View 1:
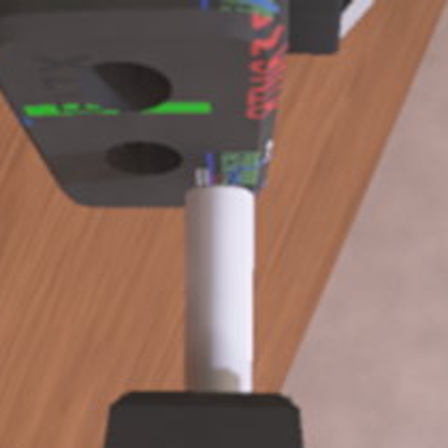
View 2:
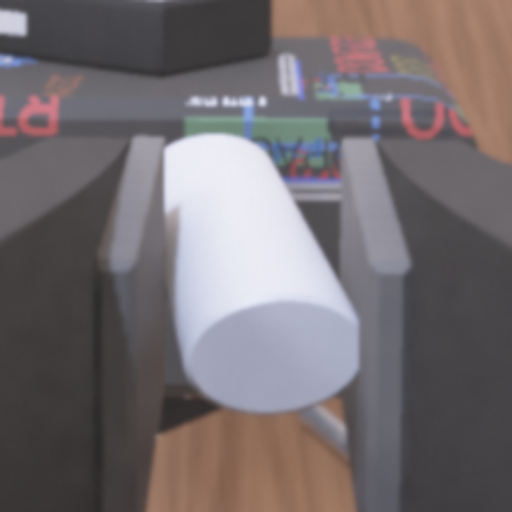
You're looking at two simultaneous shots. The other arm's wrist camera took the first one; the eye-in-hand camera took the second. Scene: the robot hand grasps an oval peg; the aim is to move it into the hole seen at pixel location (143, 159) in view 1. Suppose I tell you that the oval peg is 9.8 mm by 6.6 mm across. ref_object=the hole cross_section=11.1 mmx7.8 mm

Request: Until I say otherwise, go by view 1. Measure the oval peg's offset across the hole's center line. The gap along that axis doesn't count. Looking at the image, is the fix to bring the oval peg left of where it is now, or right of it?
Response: The fix is to bring it left.
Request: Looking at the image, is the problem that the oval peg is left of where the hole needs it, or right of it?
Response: It's right of it.
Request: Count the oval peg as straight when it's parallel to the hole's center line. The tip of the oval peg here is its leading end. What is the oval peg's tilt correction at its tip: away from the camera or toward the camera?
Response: The tip needs 6° away from the camera.
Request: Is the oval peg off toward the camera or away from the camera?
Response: toward the camera
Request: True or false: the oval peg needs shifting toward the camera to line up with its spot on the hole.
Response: False
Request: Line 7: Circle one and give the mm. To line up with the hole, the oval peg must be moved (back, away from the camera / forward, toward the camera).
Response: Back, away from the camera, 0.8 mm
